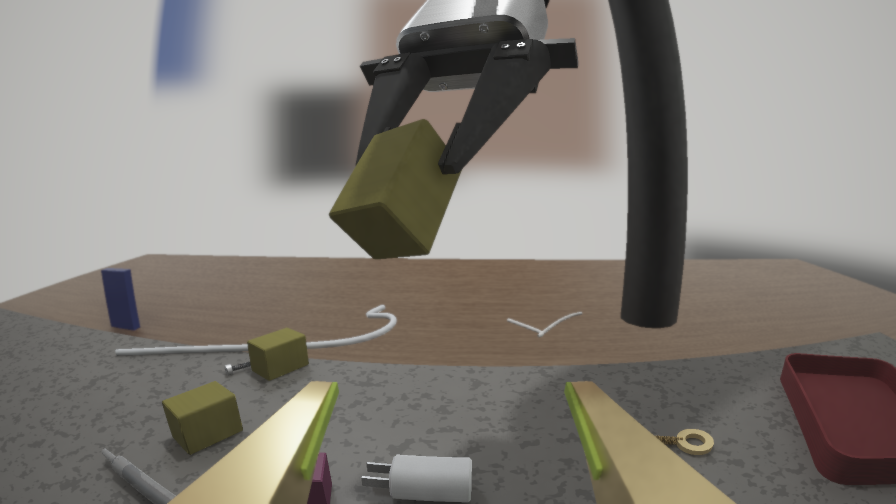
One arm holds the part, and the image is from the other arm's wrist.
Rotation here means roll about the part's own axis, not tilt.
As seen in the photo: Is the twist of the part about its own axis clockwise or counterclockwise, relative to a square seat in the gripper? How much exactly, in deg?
counterclockwise, 14.6 deg
